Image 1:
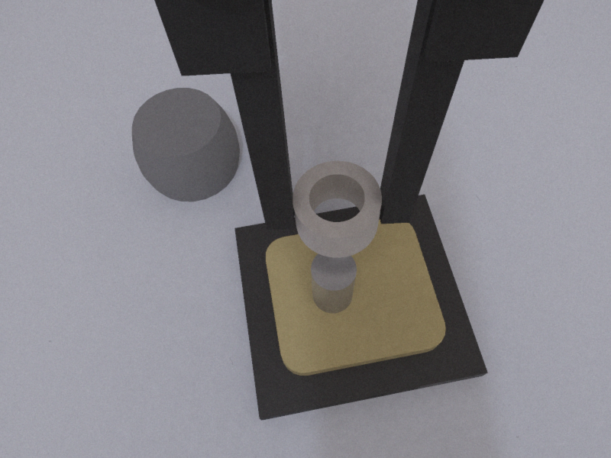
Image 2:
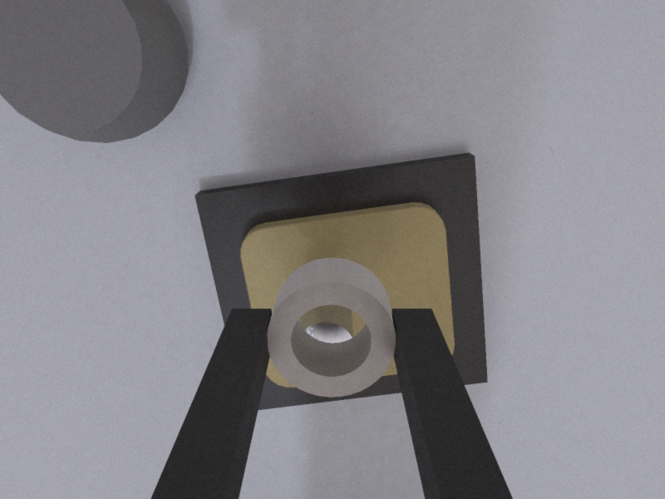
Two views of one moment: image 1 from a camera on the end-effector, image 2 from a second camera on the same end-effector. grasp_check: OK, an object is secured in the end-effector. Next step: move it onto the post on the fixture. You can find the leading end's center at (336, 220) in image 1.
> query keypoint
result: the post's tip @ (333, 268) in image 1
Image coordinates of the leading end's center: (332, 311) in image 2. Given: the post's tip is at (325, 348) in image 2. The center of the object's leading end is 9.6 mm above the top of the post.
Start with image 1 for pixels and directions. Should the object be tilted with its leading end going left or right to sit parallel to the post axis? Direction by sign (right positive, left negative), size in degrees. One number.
-1.4
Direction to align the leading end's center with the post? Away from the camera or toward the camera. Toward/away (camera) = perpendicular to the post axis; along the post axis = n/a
Toward
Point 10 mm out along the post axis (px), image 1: (334, 259)
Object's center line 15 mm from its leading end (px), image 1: (336, 202)
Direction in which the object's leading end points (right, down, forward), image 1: [0.06, 0.46, 0.89]
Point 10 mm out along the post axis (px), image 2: (325, 364)
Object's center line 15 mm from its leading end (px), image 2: (331, 334)
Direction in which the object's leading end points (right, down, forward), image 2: [0.02, -0.31, 0.95]
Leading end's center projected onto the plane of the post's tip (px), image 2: (332, 298)
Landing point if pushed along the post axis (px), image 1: (336, 230)
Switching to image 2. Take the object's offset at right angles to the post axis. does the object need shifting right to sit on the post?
no
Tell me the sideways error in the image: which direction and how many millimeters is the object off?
Right, 2.2 mm
